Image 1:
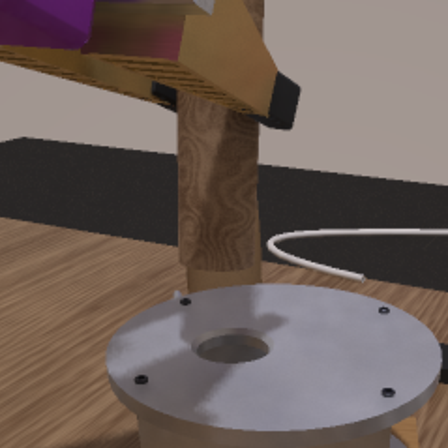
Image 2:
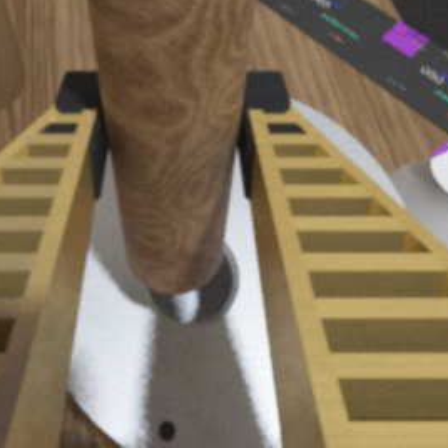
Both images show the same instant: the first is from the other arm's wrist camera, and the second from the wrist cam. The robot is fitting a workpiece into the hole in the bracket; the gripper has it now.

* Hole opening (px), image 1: (232, 344)
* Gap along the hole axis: 30.6 mm
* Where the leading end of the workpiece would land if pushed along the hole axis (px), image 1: (220, 342)
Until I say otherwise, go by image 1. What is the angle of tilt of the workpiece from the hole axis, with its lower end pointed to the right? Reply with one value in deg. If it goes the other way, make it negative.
-4
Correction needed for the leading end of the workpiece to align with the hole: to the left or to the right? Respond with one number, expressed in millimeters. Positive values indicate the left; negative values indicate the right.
-4.5
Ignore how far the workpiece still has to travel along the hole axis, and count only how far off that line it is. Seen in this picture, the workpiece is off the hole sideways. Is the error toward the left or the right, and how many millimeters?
Toward the left, 4.5 mm
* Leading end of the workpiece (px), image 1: (216, 261)
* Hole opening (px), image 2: (190, 275)
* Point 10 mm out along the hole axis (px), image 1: (231, 319)
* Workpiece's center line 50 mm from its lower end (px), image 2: (173, 135)
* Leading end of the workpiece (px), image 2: (174, 245)
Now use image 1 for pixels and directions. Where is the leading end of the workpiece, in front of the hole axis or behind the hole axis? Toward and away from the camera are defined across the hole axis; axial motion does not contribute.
Behind
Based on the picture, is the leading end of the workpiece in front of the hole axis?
No
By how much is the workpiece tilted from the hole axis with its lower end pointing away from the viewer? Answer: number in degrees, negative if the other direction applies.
-5
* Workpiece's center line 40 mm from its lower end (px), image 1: (218, 137)
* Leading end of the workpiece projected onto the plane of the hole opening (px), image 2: (174, 278)
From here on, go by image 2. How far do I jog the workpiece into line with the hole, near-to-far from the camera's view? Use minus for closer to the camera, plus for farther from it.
+1.4 mm
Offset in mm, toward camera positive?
1.4 mm
